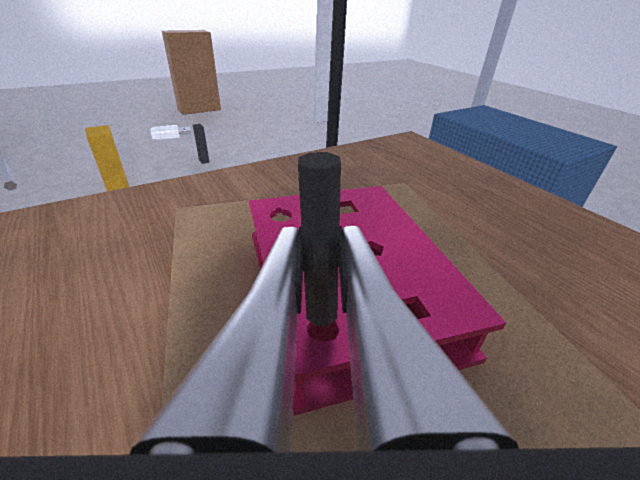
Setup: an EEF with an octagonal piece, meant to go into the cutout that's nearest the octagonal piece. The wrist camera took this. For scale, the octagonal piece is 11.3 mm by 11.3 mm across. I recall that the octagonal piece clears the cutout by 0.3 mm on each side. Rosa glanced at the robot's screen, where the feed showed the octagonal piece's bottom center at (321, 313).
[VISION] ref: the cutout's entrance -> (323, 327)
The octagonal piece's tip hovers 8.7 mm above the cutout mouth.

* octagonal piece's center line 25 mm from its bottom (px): (320, 260)
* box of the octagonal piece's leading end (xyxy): [306, 302, 337, 325]
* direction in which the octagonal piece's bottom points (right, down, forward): [0.01, 0.82, 0.57]
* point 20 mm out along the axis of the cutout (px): (325, 290)
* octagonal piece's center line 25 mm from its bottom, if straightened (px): (324, 262)
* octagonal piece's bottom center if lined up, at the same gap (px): (324, 312)
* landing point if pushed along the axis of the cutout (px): (320, 329)

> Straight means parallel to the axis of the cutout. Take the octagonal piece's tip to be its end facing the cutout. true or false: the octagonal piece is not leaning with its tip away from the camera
true

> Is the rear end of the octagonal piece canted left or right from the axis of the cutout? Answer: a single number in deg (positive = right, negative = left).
-3

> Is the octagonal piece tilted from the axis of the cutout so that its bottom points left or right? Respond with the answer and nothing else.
right
